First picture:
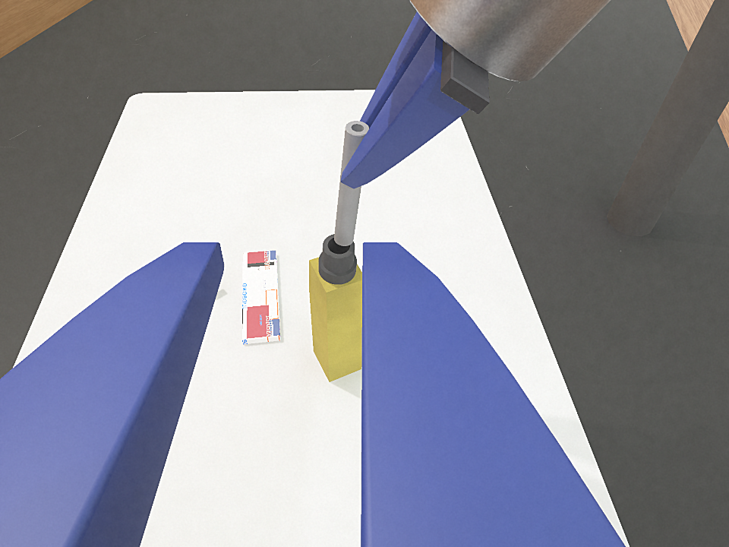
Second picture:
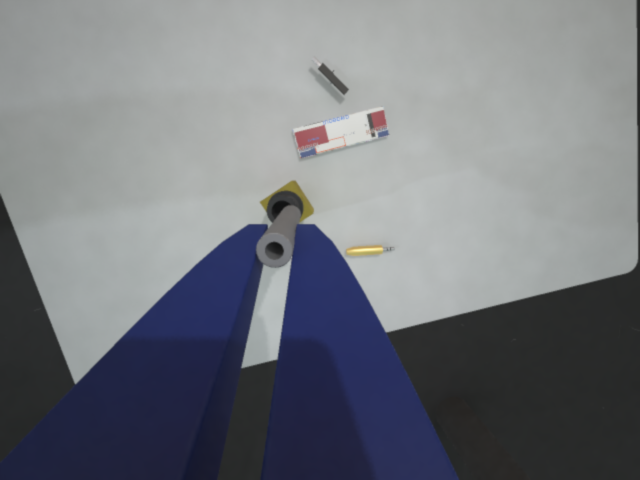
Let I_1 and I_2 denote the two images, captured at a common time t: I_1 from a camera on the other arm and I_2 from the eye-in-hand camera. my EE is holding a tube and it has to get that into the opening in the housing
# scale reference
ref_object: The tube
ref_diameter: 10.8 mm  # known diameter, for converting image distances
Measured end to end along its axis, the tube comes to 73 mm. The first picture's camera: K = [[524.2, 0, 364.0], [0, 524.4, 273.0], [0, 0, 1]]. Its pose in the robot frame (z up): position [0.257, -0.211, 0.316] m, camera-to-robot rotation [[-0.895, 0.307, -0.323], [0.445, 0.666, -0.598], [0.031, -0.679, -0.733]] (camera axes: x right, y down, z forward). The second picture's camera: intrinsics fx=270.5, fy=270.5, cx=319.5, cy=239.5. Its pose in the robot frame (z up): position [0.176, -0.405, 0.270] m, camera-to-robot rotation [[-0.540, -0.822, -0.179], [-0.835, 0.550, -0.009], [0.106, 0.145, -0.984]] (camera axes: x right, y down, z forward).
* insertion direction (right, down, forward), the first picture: [-0.08, 0.60, 0.80]
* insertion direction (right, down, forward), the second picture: [-0.01, -0.21, 0.98]
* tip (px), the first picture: [343, 238]
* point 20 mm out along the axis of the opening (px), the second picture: [277, 215]
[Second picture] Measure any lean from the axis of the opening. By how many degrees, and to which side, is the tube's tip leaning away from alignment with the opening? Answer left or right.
2 degrees, left
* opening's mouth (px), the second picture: [282, 211]
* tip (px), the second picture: [291, 214]
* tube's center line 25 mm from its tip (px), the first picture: [347, 206]
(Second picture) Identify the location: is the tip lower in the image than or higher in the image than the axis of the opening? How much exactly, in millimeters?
2.0 mm lower
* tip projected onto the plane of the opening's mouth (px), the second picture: [291, 214]
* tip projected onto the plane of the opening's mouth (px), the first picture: [343, 239]
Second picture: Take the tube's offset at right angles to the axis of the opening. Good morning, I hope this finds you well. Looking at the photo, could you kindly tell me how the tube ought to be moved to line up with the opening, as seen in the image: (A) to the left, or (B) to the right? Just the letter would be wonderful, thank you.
A
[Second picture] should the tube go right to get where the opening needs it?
no
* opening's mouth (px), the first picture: [338, 245]
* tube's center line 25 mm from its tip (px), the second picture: [287, 222]
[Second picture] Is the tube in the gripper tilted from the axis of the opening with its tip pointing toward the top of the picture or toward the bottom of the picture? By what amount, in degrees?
2° up
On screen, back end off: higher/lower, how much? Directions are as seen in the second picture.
Lower, 2°
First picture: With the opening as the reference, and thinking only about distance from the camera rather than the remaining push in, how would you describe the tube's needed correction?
Closer to the camera
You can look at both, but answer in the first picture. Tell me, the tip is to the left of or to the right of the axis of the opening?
right
